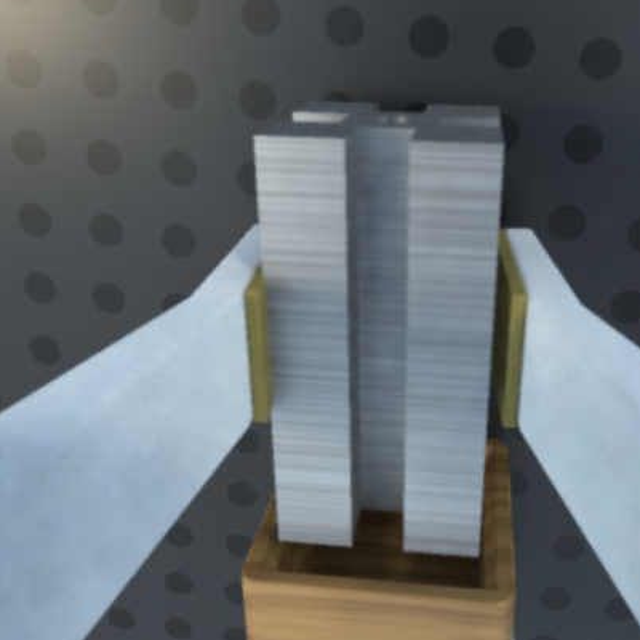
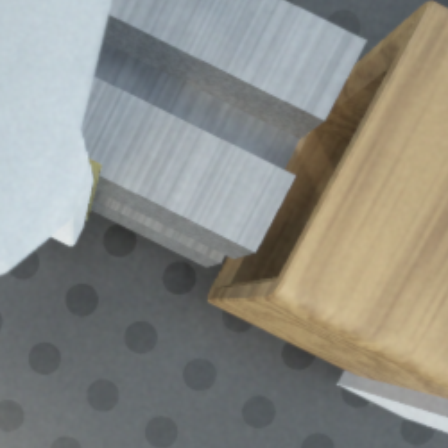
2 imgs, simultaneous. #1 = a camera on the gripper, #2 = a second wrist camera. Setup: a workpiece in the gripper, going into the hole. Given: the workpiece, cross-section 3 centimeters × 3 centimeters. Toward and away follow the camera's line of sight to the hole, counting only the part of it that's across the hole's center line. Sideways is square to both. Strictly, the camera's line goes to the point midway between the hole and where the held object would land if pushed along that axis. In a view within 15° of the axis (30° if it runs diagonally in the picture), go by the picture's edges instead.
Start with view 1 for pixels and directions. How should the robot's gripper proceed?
It's lined up and straight, so guide it straight in.
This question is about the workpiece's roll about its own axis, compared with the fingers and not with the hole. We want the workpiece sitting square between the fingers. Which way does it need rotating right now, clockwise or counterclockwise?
It needs rotating counterclockwise, by 5°.
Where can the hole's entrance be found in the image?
(391, 500)
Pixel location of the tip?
(389, 484)
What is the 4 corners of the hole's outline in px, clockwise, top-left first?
(319, 439), (484, 451), (484, 579), (274, 561)
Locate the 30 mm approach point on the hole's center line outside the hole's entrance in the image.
(392, 342)
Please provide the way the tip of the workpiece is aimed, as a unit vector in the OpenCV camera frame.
[-0.01, 0.94, 0.35]
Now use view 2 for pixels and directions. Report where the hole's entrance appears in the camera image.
(292, 183)
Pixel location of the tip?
(272, 174)
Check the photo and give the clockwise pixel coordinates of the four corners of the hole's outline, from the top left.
(302, 122), (398, 42), (278, 268), (220, 279)
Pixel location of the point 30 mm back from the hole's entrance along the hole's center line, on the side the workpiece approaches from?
(120, 98)
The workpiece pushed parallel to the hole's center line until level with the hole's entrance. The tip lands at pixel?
(292, 184)
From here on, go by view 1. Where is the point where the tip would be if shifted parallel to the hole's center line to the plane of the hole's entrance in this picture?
(389, 500)
